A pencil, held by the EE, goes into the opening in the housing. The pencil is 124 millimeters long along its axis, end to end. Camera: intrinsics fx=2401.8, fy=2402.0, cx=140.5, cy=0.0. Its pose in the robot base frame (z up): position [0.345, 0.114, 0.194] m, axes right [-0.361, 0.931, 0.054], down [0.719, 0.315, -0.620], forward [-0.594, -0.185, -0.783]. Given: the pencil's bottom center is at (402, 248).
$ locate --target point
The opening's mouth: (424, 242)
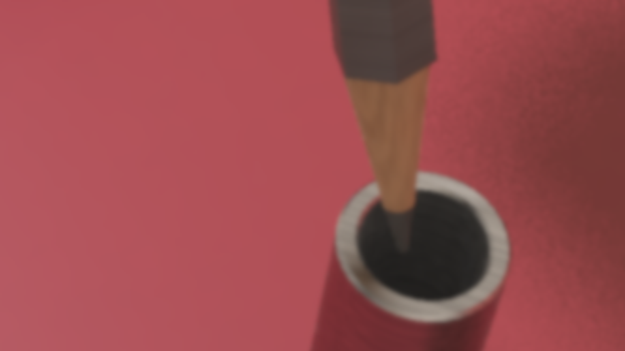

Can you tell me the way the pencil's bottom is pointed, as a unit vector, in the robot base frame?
[0.23, 0.28, -0.93]
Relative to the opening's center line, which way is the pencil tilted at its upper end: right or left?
Left
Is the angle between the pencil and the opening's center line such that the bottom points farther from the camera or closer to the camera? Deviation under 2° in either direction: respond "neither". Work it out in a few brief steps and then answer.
Bottom at (402, 248)
20 mm back along its center line: (387, 77)
If it were straight, that would be at (434, 127)
The difference has a component of 44.8 px farther from the camera
At about 8.9 px/mm, that's 44.8 / 8.9 = 5.0 mm
Its upper end leans asin(5.0 / 20) = 14° that way, so its bottom points closer to the camera
So: Closer
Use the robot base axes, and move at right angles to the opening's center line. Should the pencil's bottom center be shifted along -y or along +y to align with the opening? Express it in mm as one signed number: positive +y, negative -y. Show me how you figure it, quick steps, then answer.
Move right ≈ 1.8 mm, along [-0.08, 1.00, 0.00]
Move farther from the camera ≈ 1.6 mm, along [-1.00, -0.08, 0.00]
y: 1.8 × 1.0 + 1.6 × -0.08 = 1.7 mm
So: 1.7
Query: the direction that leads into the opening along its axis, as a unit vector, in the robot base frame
[0.00, 0.00, -1.00]
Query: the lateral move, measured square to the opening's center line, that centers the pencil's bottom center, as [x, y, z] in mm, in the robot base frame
[-1.8, 1.7, 0.0]
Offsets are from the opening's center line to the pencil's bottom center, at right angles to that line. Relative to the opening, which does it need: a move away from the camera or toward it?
away
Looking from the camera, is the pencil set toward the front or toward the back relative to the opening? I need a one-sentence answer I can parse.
It is set toward the front.
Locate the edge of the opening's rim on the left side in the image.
(360, 224)
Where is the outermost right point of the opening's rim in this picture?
(489, 259)
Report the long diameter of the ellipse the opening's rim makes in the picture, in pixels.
134
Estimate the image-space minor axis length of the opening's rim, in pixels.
109
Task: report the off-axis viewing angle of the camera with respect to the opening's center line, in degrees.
34
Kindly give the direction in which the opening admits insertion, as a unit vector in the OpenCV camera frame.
[-0.05, 0.62, 0.78]
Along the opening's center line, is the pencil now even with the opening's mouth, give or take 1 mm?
Yes
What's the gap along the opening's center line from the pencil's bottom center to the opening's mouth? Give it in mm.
0.3 mm
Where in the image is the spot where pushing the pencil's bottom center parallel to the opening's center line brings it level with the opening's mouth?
(402, 250)
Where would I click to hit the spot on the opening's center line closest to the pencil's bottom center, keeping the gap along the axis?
(425, 240)
